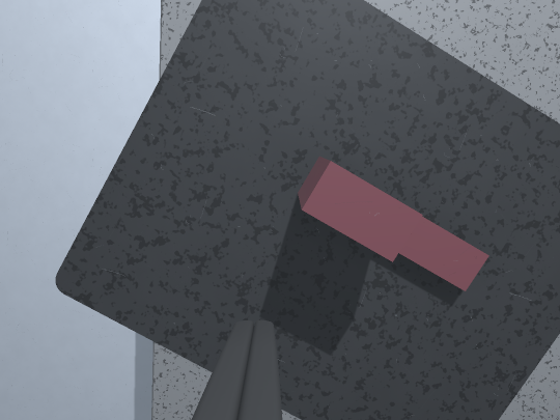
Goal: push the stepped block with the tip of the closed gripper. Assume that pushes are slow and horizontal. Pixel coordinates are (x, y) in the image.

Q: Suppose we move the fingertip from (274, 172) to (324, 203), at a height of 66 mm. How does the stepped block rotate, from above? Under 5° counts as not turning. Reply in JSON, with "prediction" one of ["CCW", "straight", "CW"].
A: {"prediction": "straight"}
